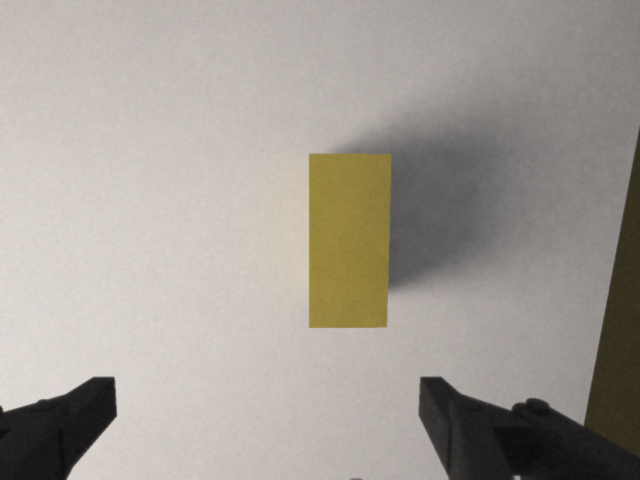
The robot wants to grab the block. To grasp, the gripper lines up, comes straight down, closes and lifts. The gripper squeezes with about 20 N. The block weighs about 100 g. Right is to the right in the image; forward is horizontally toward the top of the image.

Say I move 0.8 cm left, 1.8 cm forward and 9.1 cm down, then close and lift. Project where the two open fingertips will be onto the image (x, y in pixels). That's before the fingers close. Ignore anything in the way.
[186, 262] and [353, 263]

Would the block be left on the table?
Yes
